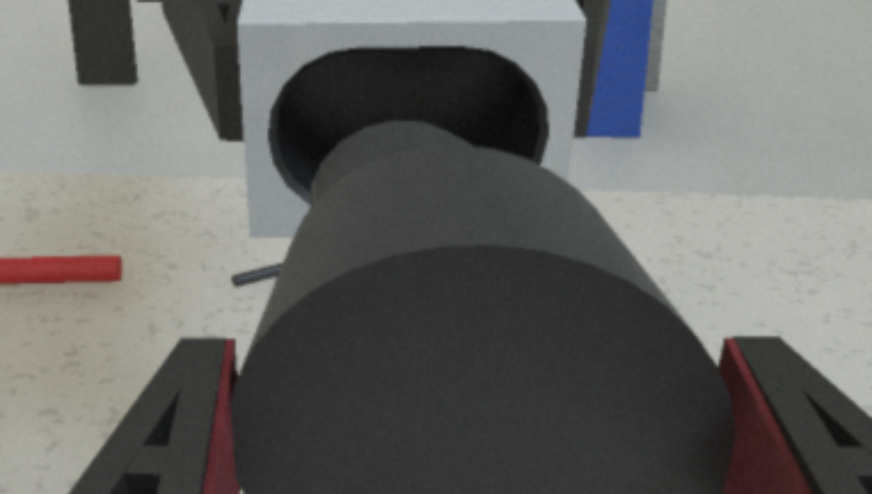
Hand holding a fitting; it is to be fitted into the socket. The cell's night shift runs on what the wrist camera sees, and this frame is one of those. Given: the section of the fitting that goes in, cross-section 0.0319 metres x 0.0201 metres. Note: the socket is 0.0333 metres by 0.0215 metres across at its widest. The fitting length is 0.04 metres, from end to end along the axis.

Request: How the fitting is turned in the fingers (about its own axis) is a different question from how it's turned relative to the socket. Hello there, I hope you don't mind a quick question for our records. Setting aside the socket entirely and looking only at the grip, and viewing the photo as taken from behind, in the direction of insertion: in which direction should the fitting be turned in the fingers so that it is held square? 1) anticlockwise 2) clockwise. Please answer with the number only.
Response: 1
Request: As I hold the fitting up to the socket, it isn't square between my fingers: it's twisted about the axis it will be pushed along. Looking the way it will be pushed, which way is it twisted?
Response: Clockwise
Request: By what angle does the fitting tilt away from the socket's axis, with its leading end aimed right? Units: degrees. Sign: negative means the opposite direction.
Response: 0
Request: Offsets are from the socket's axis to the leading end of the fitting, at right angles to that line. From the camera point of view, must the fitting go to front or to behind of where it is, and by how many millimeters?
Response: To front, 3.3 mm
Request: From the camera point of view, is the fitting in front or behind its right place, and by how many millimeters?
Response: Behind, 3.3 mm
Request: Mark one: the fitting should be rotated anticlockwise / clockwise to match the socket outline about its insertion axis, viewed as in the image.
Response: anticlockwise
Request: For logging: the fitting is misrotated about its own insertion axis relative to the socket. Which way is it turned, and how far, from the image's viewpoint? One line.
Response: clockwise 31 degrees
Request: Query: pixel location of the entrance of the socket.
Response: (407, 135)
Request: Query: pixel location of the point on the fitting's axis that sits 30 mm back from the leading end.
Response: (468, 382)
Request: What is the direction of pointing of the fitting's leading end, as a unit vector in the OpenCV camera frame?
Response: [0.03, -0.51, 0.86]
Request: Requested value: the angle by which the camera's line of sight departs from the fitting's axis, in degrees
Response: 29°
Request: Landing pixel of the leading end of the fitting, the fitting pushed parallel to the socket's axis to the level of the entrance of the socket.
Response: (432, 156)
